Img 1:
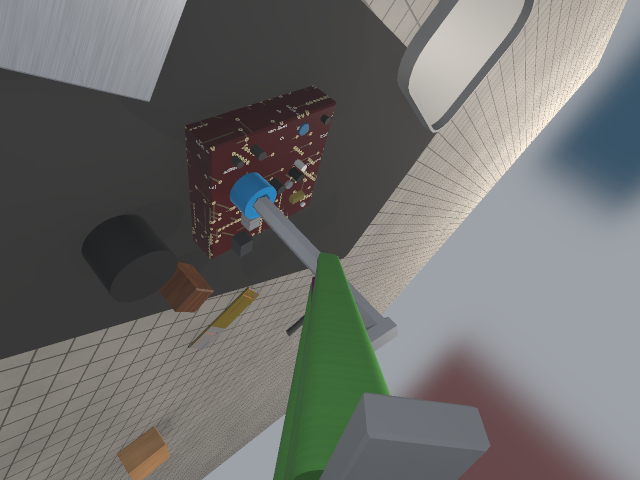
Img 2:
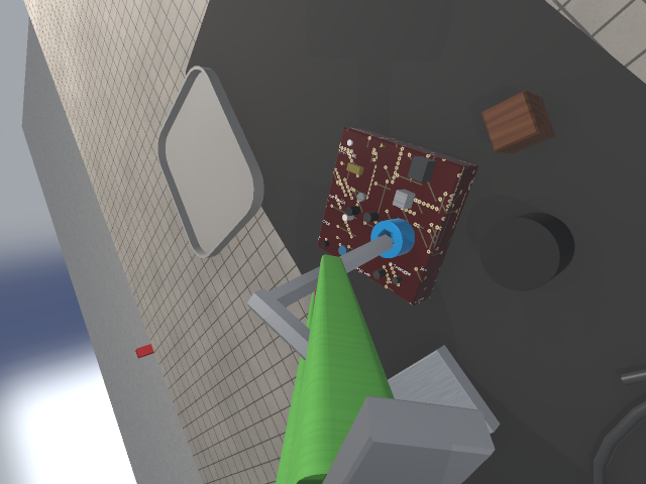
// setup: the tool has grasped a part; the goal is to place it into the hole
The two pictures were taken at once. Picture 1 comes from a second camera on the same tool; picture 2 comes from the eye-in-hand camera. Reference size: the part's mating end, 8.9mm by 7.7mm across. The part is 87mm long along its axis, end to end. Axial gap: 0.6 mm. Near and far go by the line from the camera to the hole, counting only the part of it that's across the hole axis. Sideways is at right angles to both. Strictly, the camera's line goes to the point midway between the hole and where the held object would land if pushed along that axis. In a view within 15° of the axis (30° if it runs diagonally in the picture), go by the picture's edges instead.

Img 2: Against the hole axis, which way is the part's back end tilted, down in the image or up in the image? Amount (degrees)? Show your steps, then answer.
Tip at (386, 242)
50 mm back along its center line: (323, 275)
If it were straight, that would be at (316, 259)
The difference has a component of 16.7 px down in the image
At about 2.44 px/mm, that's 16.7 / 2.44 = 6.8 mm
Its back end leans asin(6.8 / 50) = 8° that way, so its tip points up in the image
So: Down, 8 degrees
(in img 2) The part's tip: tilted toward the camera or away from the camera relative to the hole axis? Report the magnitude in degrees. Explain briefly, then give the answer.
If it were straight, the part would be seen about 36° from end-on
It's seen about 35° from end-on
Its back end leans 36 - 35 = 1° toward the camera, so its tip points away from the camera
So: Away, 1 degree
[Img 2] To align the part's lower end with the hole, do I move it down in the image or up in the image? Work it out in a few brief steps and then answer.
Tip at (386, 242), hole at (386, 239)
Gap along the axis ≈ 0.6 mm
Pushed straight in, it lands at (387, 242)
Its miss has a component of 2.9 px down in the image
Scale that way ≈ 1.98 px/mm
Offset = 2.9 / 1.98 = 1.5 mm
So: Up
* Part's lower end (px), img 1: (260, 203)
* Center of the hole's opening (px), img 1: (261, 203)
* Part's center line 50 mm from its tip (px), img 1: (326, 273)
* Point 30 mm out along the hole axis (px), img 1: (303, 243)
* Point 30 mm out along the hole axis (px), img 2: (347, 248)
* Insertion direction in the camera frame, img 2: [0.69, -0.14, 0.71]
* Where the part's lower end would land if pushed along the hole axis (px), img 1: (259, 202)
